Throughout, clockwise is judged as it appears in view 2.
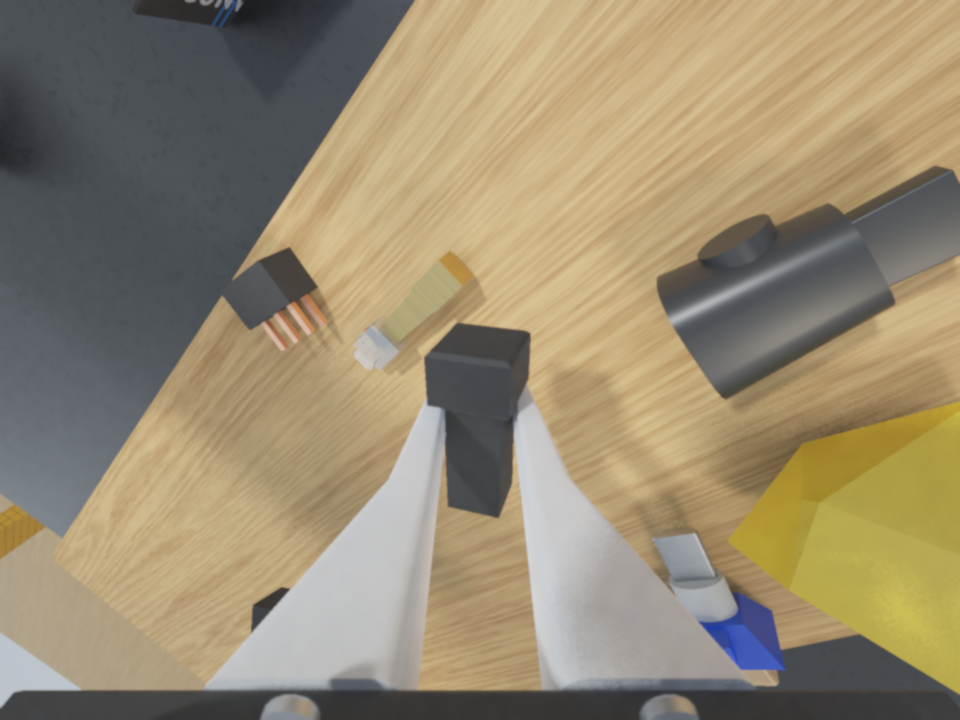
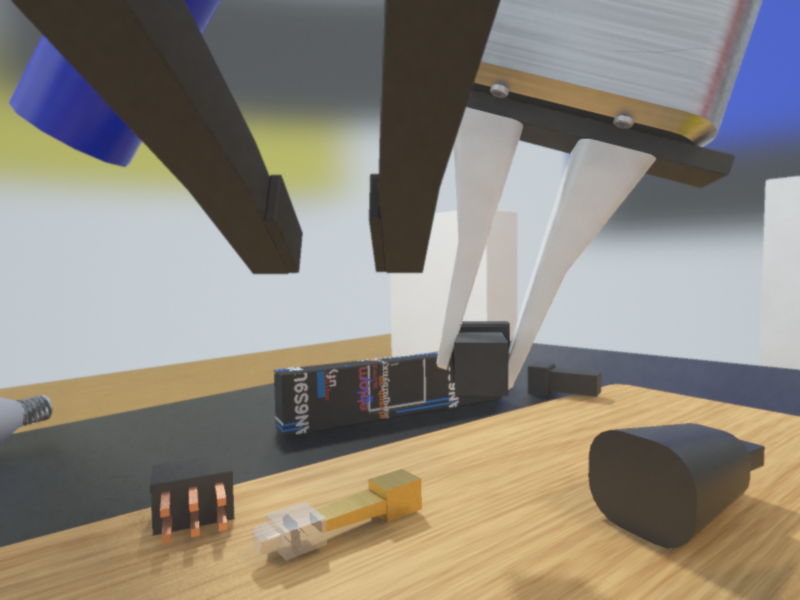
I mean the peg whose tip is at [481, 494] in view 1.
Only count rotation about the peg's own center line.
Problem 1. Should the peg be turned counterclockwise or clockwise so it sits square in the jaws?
clockwise
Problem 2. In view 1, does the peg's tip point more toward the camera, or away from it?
away
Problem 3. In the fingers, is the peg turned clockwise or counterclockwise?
counterclockwise
